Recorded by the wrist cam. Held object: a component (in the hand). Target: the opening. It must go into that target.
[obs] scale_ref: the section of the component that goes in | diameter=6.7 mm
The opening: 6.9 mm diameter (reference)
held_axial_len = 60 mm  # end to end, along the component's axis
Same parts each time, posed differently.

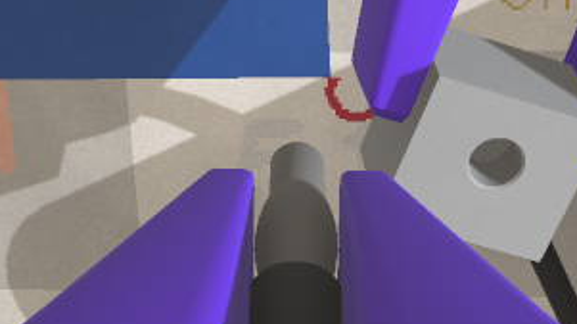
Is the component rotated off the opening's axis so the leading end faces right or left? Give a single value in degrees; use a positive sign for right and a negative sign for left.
6
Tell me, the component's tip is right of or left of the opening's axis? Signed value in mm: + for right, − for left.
-24
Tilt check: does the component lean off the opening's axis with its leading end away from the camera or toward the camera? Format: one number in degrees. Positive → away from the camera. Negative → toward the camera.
-2
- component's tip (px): (297, 163)
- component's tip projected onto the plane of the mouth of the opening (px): (297, 161)

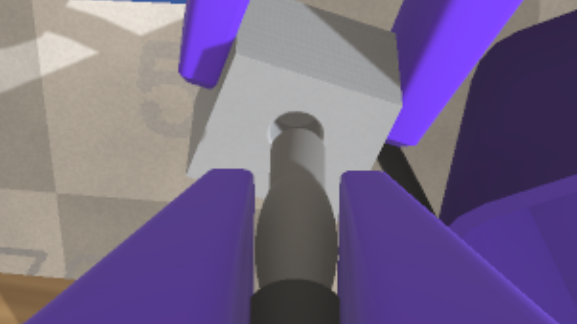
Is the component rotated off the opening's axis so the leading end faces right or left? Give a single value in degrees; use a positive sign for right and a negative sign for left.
0
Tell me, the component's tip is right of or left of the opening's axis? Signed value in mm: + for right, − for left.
0
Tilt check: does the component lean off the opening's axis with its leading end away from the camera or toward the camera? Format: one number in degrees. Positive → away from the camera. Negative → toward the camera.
-5
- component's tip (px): (297, 148)
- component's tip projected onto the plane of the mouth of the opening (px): (298, 93)
